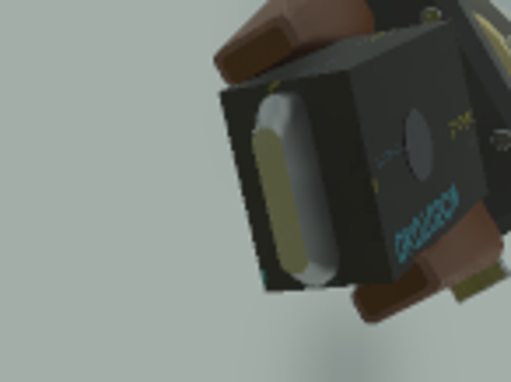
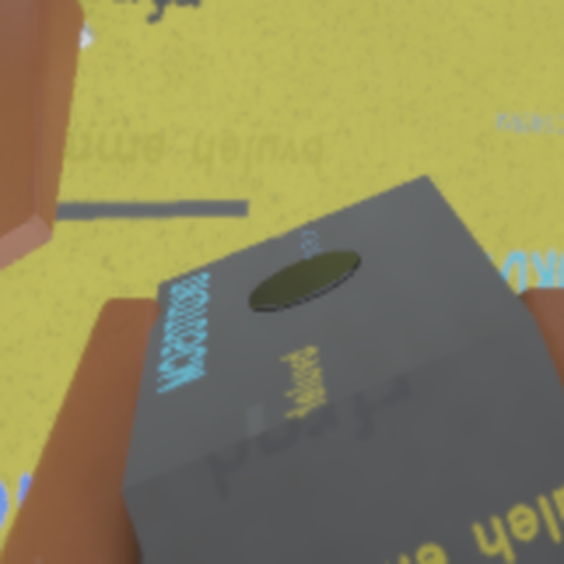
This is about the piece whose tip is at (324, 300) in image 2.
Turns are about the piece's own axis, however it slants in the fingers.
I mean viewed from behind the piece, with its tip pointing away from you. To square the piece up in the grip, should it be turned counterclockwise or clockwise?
clockwise
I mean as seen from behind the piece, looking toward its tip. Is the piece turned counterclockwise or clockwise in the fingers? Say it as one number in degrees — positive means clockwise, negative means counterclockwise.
-20
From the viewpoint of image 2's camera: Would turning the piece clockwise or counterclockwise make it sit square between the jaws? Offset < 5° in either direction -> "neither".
clockwise
